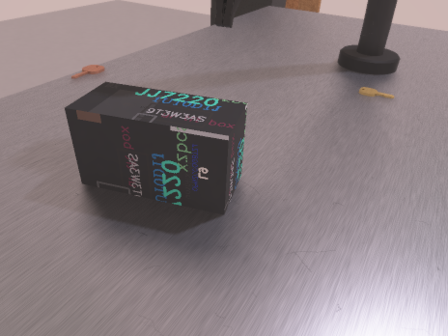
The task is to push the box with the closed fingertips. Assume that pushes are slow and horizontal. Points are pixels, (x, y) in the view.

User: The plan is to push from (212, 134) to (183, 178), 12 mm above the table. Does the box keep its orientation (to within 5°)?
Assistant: No.
